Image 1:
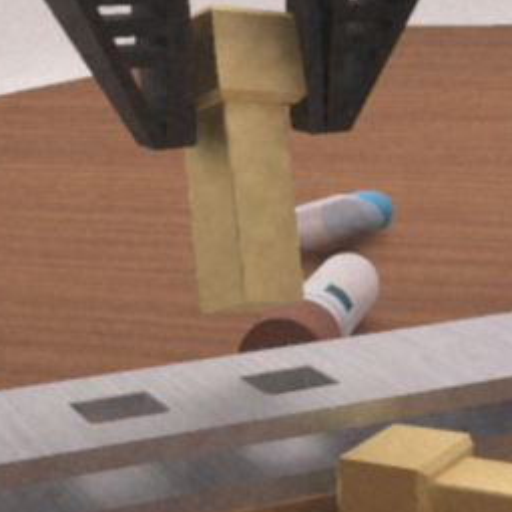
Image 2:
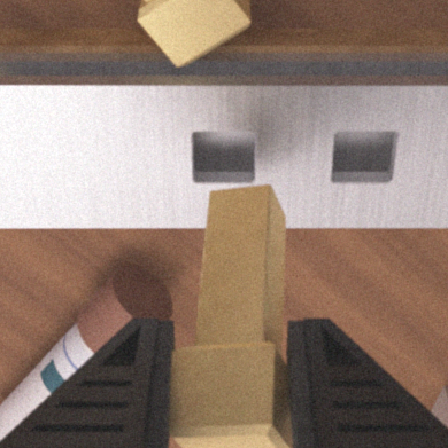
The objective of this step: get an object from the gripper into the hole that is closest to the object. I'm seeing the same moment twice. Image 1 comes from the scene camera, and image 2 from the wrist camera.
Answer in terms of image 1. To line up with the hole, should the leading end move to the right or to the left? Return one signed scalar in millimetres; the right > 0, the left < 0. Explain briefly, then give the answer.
Leading end at (252, 307), hole at (289, 379)
Gap along the axis ≈ 10.2 mm
Pushed straight in, it lands at (256, 380)
Its miss has a component of 32.7 px to the left
Scale that way ≈ 7.36 px/mm
Offset = 32.7 / 7.36 = 4.4 mm
Final answer: 4.4
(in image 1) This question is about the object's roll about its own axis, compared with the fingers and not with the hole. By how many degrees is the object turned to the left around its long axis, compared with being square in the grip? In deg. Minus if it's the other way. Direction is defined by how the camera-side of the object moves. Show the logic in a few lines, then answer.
Across its leading end, its midline runs from (221, 308) to (283, 306)
Square in the fingers, that would run from (216, 309) to (288, 304)
So it's rolled about 17° to the right
Final answer: -17
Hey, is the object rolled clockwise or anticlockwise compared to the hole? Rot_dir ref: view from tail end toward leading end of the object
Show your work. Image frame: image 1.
Across its leading end, its midline runs from (221, 308) to (283, 306)
Matched to the hole, that would run from (216, 309) to (288, 304)
So it's rolled about 16° anticlockwise
Final answer: anticlockwise
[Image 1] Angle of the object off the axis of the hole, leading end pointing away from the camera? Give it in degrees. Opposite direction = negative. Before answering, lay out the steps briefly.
If it were straight, the object would be seen about 76° from end-on
It's seen about 95° from end-on
Its tail end leans 95 - 76 = 19° further from the camera, so its leading end points nearer to the camera
Final answer: -19
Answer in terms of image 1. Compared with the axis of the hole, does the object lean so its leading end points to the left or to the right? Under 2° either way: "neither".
right
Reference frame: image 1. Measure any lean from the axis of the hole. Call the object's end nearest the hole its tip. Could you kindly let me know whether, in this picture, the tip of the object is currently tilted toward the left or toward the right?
The tip is tilted toward the right.
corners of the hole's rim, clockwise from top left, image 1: (237, 375), (308, 364), (341, 382), (268, 395)
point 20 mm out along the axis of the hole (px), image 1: (282, 234)
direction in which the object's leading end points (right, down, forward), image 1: [0.11, 0.99, -0.09]
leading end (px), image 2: (248, 204)
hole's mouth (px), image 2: (223, 158)
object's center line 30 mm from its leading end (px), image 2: (236, 383)
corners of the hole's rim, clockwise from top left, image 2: (191, 132), (255, 132), (254, 182), (193, 182)
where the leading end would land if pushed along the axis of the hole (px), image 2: (247, 166)
